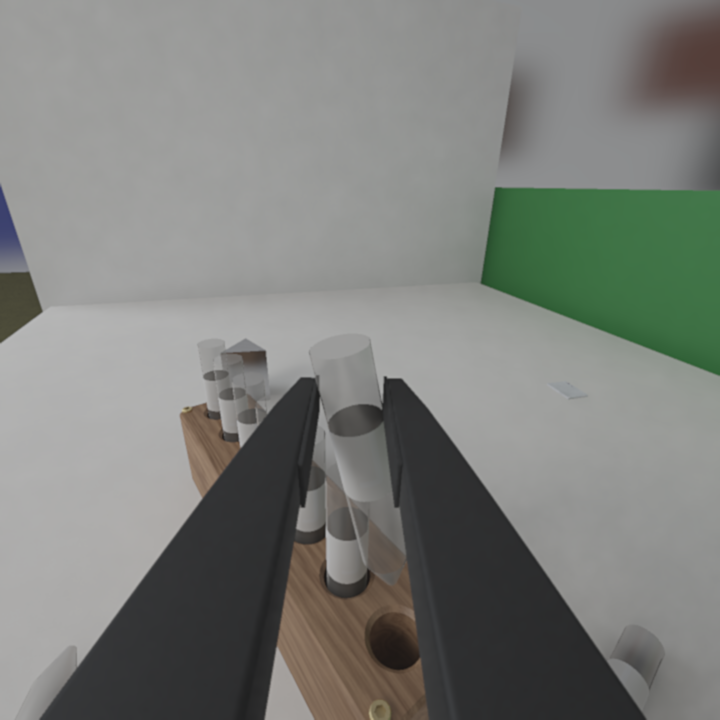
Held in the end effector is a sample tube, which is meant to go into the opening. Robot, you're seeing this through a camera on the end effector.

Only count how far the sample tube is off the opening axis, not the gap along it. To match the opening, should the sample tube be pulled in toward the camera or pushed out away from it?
Pulled in
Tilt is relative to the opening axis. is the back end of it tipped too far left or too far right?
left
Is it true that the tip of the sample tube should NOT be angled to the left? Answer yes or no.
no
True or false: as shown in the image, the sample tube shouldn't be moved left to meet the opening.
True
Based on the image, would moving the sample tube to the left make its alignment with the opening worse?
Yes
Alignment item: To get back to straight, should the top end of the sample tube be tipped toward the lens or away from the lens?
The top end should be tipped 2° away from the lens.
